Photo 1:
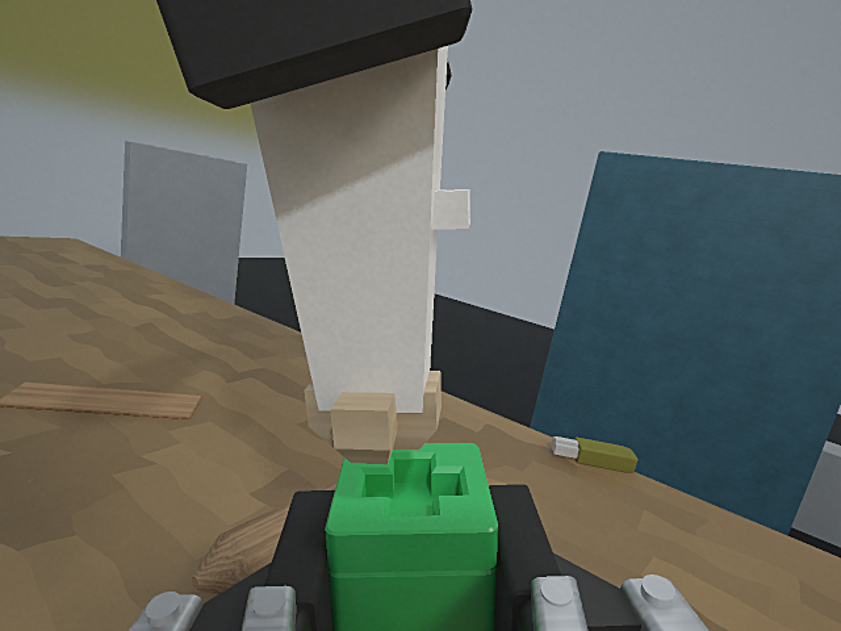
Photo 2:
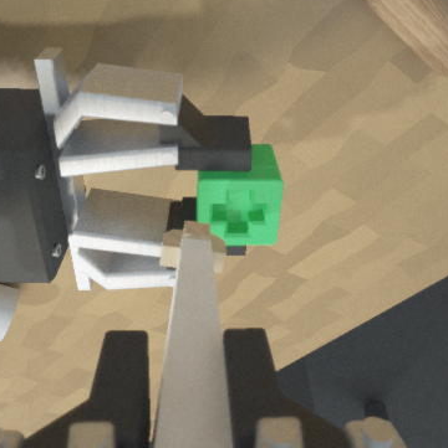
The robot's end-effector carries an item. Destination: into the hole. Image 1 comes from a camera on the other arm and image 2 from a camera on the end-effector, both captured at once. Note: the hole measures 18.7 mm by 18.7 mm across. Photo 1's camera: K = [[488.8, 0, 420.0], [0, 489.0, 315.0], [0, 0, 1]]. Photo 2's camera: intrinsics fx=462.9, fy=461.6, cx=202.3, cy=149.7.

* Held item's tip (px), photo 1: [378, 439]
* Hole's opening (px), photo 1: [412, 480]
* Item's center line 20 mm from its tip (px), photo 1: [369, 310]
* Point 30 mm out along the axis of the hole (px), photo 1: [409, 328]
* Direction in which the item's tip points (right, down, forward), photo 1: [0.04, 0.96, 0.28]
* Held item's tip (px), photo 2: [193, 238]
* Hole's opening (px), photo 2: [239, 214]
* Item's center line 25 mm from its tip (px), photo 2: [191, 300]
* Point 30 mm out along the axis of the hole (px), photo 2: [248, 279]
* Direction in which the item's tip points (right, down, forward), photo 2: [0.00, -0.48, 0.88]
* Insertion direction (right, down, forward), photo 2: [-0.02, -0.50, 0.86]
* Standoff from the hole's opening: 17.5 mm
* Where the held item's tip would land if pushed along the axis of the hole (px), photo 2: [193, 203]
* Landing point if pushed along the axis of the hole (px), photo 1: [382, 539]

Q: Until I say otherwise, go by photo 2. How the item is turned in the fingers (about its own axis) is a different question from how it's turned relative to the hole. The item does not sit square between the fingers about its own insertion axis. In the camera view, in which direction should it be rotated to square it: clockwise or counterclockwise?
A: Counterclockwise

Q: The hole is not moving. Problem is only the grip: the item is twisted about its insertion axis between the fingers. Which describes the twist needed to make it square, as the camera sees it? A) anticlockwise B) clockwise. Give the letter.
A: A

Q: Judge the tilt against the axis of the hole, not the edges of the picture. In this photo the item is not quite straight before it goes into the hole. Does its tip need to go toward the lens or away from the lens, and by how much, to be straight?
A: Toward the lens, 2°

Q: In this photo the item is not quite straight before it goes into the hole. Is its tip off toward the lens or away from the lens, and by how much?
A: Away from the lens, 2°

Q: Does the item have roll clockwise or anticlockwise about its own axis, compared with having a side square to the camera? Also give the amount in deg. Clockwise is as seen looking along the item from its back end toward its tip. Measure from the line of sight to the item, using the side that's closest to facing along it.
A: 7° clockwise

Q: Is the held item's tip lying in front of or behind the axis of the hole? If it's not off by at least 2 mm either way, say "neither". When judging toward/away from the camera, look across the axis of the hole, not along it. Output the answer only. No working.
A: In front

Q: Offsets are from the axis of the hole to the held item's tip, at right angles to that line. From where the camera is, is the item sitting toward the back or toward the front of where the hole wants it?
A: front

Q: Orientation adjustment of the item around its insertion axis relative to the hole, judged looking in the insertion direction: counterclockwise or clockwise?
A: counterclockwise

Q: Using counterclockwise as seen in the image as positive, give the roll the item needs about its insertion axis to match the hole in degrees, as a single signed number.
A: 8

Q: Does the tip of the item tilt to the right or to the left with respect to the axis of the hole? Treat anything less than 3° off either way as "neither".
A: neither

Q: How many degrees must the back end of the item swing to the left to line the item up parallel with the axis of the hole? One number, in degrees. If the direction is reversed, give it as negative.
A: -1

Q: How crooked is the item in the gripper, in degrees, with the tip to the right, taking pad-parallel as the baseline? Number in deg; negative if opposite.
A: 2

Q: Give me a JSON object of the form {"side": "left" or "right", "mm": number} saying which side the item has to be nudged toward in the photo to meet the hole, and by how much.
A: {"side": "right", "mm": 15.4}

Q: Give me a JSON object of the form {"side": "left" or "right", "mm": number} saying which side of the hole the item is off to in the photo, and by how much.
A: {"side": "left", "mm": 15.4}
